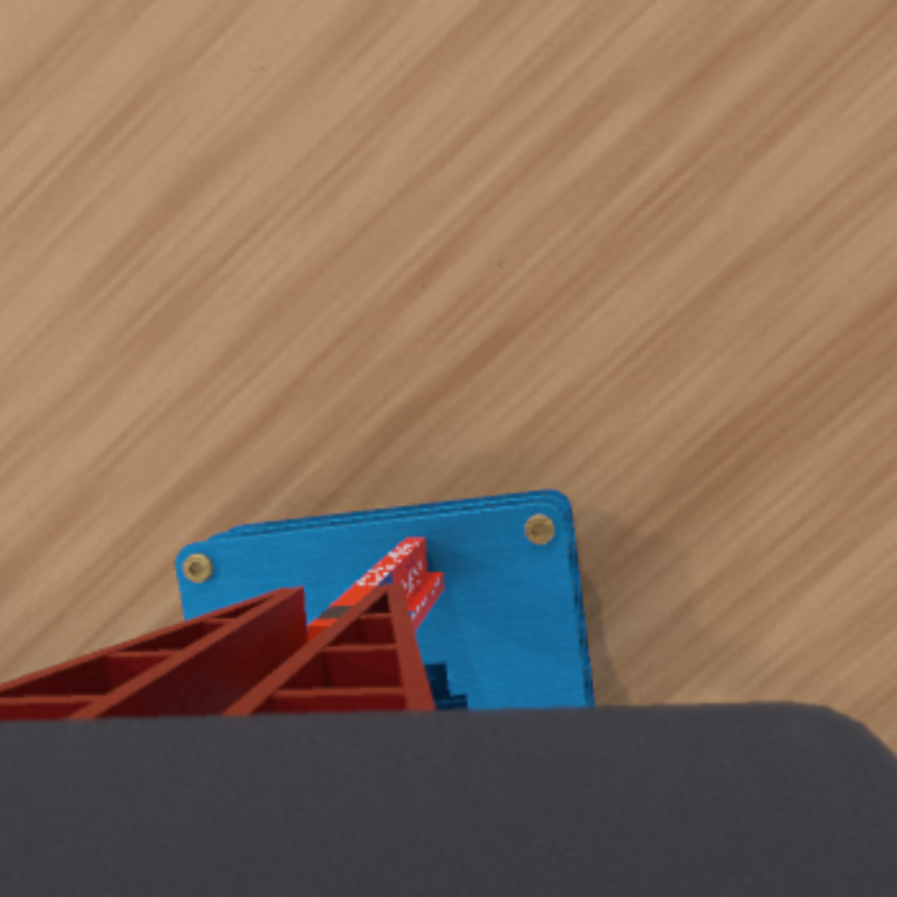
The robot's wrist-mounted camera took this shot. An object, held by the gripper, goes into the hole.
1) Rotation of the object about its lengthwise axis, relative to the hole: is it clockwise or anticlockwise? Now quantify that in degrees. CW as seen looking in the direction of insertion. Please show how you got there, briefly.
Across its tip, its midline runs from (391, 564) to (442, 562)
Matched to the hole, that would run from (391, 566) to (442, 560)
So it's rolled about 5° clockwise
Answer: 5° clockwise

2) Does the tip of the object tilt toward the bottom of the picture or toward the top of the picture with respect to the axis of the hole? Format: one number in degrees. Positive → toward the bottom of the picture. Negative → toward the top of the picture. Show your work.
Tip at (417, 563)
20 mm back along its center line: (402, 579)
If it were straight, that would be at (399, 579)
The difference has a component of 0.1 px toward the top of the picture
At about 5.02 px/mm, that's 0.1 / 5.02 = 0.0 mm
Its back end leans asin(0.0 / 20) = 0° that way
Answer: 0

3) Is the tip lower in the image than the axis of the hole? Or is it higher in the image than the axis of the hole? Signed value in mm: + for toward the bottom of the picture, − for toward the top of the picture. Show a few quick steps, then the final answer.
Tip at (417, 563), hole at (436, 693)
Gap along the axis ≈ 0.3 mm
Pushed straight in, it lands at (417, 563)
Its miss has a component of 129.4 px toward the top of the picture
Scale that way ≈ 4.55 px/mm
Offset = 129.4 / 4.55 = 28.4 mm
Answer: -28.4
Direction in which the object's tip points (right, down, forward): [0.03, -0.16, 0.99]
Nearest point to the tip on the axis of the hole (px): (436, 693)
